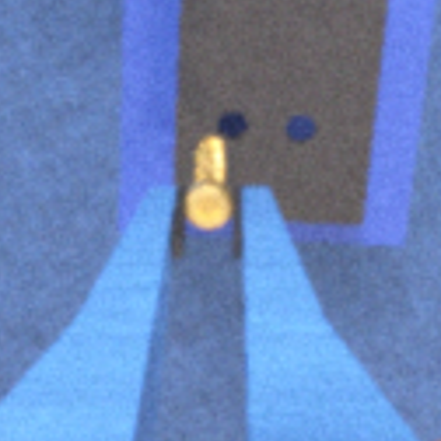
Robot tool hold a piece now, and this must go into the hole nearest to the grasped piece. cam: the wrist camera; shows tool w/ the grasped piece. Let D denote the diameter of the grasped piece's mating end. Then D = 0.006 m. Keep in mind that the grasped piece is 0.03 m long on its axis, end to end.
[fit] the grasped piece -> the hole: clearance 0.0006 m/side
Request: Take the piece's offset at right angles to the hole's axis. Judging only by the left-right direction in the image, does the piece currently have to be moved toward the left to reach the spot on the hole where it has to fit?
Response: No

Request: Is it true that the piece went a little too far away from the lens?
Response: Yes

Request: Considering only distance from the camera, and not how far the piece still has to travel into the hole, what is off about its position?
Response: It is too far from the camera

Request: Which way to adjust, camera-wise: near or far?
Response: Near.
